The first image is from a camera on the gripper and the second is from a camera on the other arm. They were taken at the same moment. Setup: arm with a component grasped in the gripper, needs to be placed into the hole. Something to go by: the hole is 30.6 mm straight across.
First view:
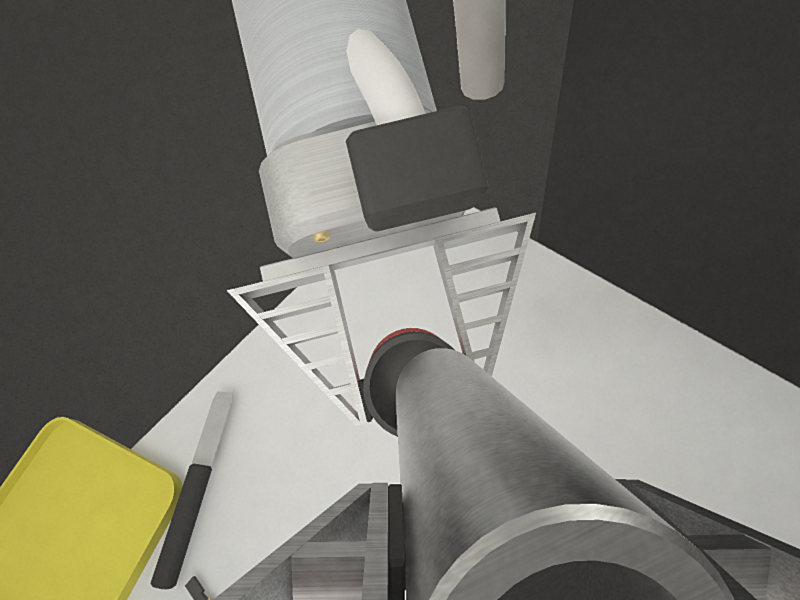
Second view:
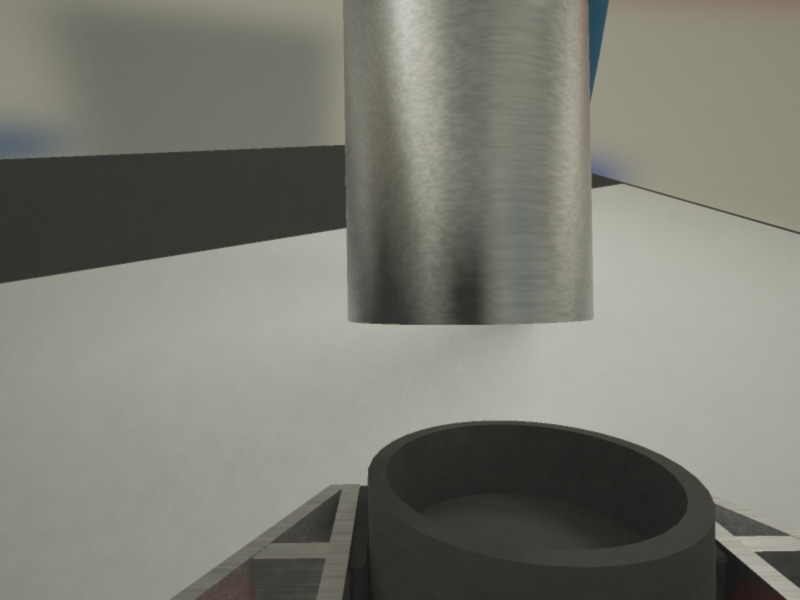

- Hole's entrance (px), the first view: (416, 386)
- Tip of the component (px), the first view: (441, 393)
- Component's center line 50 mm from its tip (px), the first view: (476, 464)
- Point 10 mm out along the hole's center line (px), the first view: (418, 393)
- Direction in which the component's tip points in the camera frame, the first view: [-0.02, -0.02, 1.00]
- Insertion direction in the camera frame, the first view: [-0.02, 0.01, 1.00]
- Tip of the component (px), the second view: (465, 318)
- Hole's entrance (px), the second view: (522, 467)
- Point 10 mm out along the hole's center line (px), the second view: (521, 377)
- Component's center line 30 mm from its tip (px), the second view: (460, 49)
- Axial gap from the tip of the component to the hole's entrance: 16.7 mm
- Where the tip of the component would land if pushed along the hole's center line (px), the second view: (468, 468)
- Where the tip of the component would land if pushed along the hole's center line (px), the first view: (435, 382)
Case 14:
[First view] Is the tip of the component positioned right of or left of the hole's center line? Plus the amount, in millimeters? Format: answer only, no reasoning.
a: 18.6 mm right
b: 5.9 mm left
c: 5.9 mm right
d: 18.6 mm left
c
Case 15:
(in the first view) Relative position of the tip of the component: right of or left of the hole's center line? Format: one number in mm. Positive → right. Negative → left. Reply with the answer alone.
+5.9
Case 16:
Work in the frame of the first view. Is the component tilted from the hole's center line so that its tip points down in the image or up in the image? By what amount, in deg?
Up, 1.4°
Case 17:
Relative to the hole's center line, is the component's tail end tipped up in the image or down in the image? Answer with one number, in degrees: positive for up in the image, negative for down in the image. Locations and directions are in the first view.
-1.4
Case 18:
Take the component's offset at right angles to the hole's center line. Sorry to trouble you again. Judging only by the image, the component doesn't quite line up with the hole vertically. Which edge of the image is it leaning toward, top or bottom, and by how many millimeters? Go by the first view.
Top, 1.4 mm
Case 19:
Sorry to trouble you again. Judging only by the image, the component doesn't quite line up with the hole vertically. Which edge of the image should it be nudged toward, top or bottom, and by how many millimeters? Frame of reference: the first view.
Bottom, 1.4 mm
